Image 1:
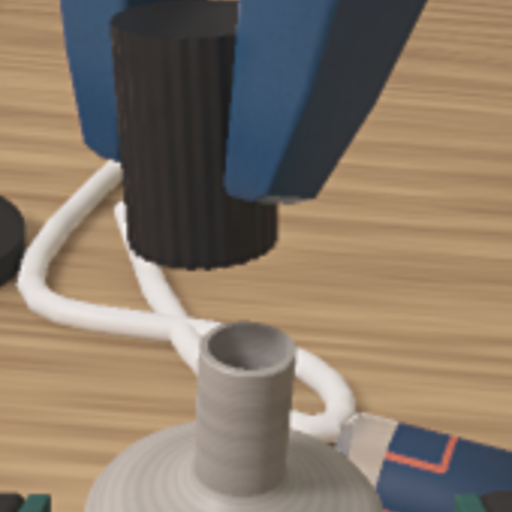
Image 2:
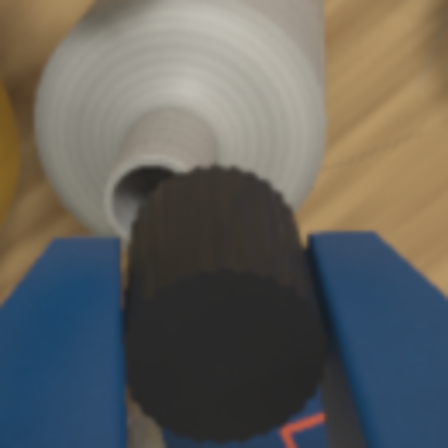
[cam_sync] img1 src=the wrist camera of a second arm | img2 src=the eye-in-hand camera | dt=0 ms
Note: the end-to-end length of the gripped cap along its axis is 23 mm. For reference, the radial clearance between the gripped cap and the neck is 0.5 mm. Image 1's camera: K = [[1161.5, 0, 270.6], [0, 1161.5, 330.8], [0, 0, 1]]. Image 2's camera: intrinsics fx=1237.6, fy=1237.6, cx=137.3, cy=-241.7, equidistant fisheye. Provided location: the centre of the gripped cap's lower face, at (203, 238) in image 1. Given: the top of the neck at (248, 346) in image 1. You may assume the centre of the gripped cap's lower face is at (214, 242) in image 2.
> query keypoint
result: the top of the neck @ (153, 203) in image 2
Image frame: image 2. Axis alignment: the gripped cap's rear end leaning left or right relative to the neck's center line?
right
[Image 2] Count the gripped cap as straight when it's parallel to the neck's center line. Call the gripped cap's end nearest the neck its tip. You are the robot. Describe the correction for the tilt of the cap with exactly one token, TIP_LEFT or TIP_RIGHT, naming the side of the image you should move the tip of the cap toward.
TIP_RIGHT
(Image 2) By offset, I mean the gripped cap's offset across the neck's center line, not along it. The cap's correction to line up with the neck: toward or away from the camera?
Away
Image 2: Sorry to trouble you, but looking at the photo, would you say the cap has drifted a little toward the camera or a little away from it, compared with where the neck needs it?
toward
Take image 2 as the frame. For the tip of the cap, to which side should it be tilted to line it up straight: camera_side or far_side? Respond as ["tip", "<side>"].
["tip", "camera_side"]
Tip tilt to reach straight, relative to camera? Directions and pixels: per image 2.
1.8° toward the camera.
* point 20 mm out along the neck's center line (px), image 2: (123, 288)
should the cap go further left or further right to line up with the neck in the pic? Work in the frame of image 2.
further left
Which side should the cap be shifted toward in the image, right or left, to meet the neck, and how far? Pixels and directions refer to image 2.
Left, 6.7 mm
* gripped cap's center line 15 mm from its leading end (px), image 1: (196, 97)
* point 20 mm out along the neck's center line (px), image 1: (260, 174)
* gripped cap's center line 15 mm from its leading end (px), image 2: (220, 314)
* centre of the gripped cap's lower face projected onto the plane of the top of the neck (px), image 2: (222, 202)
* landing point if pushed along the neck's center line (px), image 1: (200, 320)
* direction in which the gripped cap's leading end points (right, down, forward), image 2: [0.03, -0.02, 1.00]
